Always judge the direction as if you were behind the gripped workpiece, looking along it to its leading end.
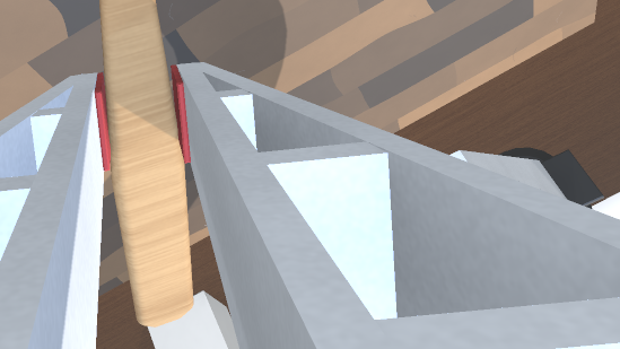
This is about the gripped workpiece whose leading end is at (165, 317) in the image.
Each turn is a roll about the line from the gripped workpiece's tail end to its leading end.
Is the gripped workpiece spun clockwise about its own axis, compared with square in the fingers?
no

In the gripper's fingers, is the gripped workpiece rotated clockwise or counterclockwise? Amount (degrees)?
counterclockwise, 15°
